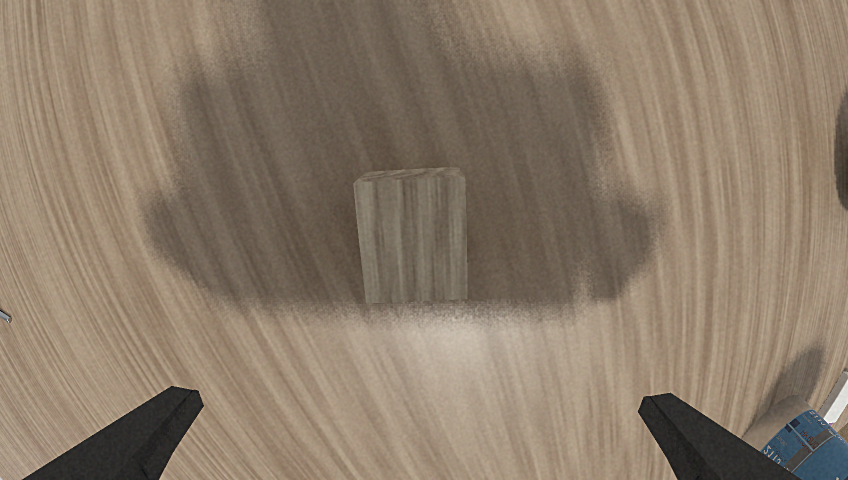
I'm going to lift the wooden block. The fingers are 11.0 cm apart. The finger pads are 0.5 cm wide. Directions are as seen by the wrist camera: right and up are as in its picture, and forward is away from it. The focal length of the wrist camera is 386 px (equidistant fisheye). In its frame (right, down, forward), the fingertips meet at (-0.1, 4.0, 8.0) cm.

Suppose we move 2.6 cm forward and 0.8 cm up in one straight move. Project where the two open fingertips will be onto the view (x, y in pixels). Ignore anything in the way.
(241, 343) and (601, 348)

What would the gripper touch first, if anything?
Nothing

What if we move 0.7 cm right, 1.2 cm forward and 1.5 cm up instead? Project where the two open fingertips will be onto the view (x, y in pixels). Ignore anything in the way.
(241, 334) and (645, 335)

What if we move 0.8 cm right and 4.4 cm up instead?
(218, 220) and (679, 228)

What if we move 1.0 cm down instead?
(208, 432) and (633, 438)
